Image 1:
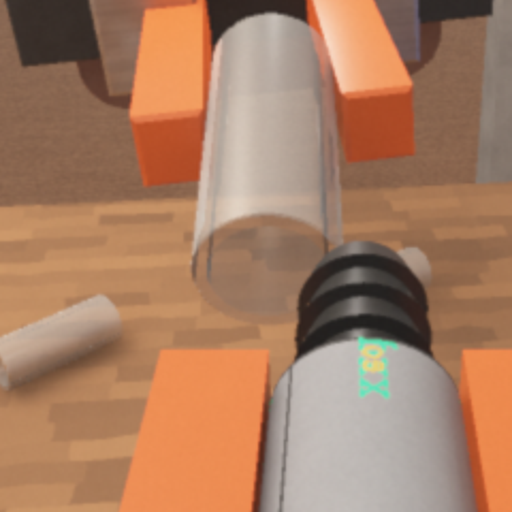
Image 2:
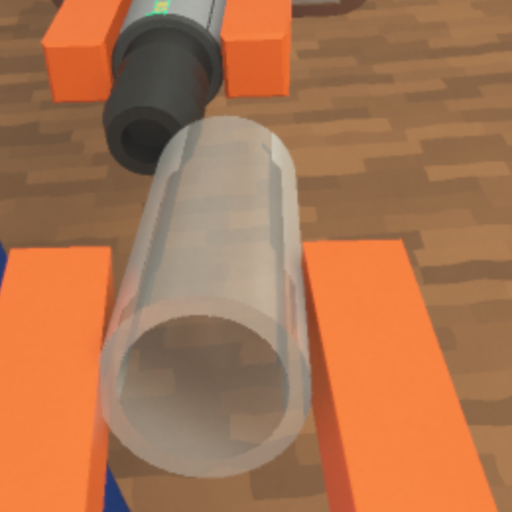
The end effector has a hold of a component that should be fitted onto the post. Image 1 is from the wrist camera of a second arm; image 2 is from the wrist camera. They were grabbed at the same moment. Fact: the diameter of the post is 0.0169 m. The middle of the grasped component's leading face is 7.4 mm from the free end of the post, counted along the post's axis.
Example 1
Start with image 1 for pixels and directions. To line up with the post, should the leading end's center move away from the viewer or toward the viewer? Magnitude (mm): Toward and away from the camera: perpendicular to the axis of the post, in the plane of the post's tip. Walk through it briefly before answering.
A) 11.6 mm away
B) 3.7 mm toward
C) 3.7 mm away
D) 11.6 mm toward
Image 1: leading end at [268, 273], post at [362, 283]
Image 2: leading end at [225, 181], post at [146, 141]
Let g be the gap along the axis, d the offset away from image 1's camera, and s the offset to the right in image 1
s ≈ -12.9 mm
In image 1 it looks 1.8 mm out along the axis: 0.54 g - 0.84 d - 0.07 s = 1.8
In image 2 it looks 2.6 mm out along the axis: 0.53 g + 0.78 d + 0.33 s = 2.6
Solving: g = 7.5 mm, d = 3.7 mm
Final answer: B

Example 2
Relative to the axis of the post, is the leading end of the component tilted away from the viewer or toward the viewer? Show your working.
Leading end at [268, 273]
50 mm back along its center line: [272, 81]
If it were straight, that would be at [285, 127]
The difference has a component of 47.2 px toward the viewer
At about 5.18 px/mm, that's 47.2 / 5.18 = 9.1 mm
Its tail end leans asin(9.1 / 50) = 10° that way, so its leading end points away from the viewer
Final answer: away

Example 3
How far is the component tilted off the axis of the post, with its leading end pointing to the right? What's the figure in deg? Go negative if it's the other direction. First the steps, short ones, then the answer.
Leading end at [268, 273]
50 mm back along its center line: [272, 81]
If it were straight, that would be at [285, 127]
The difference has a component of 14.3 px to the left
At about 5.55 px/mm, that's 14.3 / 5.55 = 2.6 mm
Its tail end leans asin(2.6 / 50) = 3° that way, so its leading end points to the right
Final answer: +3

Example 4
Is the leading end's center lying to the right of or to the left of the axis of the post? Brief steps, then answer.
Leading end at [268, 273], post at [362, 283]
Gap along the axis ≈ 7.4 mm
Pushed straight on, it lands at [264, 302]
Its miss has a component of 96.4 px to the left
Scale that way ≈ 7.46 px/mm
Offset = 96.4 / 7.46 = 12.9 mm
Final answer: left

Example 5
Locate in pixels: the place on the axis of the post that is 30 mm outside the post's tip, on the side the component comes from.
[359, 180]

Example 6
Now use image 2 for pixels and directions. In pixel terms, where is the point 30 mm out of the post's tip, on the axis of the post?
[114, 256]

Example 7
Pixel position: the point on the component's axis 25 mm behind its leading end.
[217, 255]

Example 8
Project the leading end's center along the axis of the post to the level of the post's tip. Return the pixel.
[229, 156]
